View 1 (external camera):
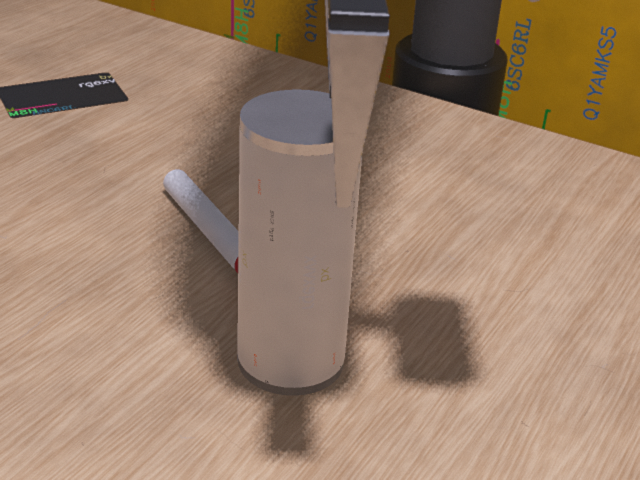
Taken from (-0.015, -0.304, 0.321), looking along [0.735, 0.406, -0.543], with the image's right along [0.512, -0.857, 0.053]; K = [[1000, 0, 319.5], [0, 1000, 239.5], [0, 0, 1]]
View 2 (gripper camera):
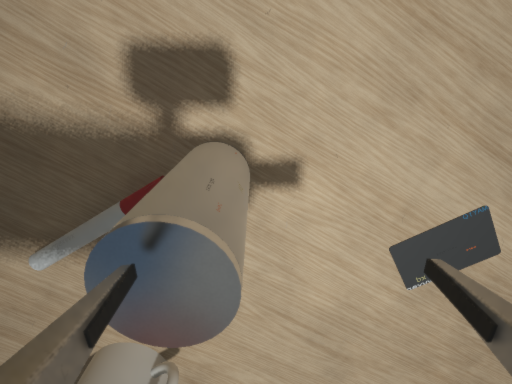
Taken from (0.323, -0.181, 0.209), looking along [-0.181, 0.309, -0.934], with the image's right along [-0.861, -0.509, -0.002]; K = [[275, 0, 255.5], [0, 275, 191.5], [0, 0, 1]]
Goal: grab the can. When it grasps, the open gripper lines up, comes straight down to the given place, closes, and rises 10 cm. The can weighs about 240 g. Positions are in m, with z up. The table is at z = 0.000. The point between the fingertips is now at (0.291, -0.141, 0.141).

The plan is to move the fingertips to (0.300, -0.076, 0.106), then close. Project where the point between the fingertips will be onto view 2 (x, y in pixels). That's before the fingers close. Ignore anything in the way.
(187, 313)

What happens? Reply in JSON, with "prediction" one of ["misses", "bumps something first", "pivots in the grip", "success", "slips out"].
{"prediction": "misses"}
